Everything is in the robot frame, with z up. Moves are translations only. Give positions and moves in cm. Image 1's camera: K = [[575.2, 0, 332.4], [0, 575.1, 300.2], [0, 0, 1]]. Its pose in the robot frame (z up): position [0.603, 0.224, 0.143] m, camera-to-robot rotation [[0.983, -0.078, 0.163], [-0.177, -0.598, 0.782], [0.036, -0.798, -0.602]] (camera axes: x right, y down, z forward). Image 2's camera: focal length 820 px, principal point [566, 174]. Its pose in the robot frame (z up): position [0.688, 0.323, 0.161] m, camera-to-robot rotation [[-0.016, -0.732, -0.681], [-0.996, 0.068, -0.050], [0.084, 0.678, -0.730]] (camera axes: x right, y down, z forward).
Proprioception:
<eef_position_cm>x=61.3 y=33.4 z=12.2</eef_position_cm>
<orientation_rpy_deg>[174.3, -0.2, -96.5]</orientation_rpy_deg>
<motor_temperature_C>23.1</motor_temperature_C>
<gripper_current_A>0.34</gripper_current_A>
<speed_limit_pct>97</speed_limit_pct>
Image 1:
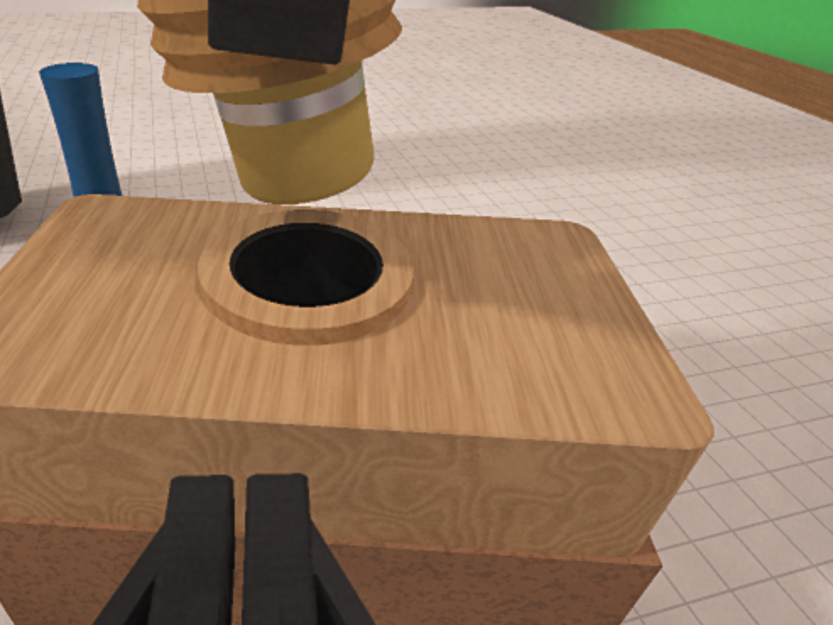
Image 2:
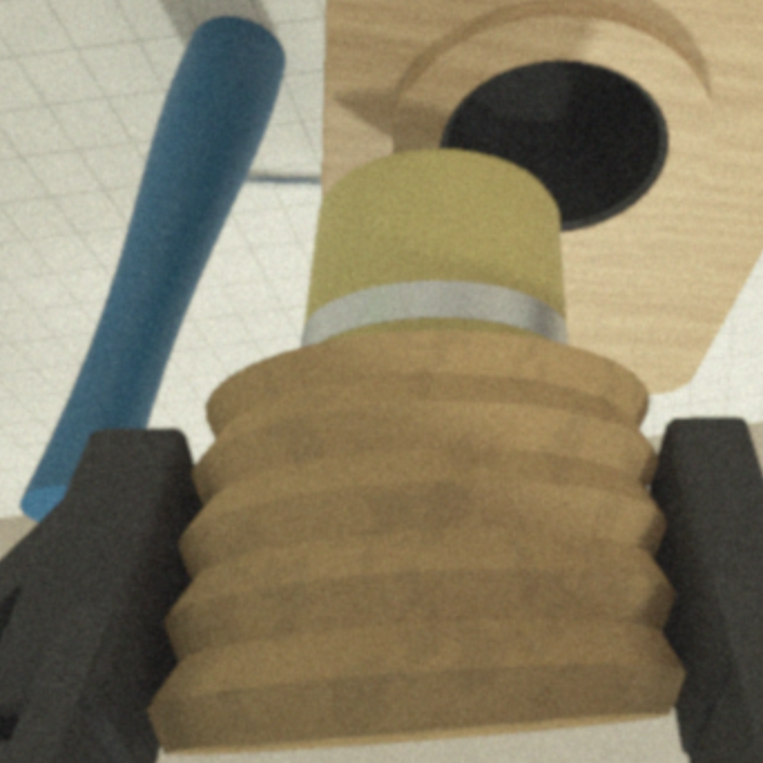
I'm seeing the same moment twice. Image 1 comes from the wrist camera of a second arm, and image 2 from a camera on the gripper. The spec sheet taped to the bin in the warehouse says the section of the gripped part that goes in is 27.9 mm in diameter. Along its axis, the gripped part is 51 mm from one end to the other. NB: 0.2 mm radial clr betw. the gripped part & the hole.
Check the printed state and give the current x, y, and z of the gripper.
x=61.3 y=33.4 z=12.2
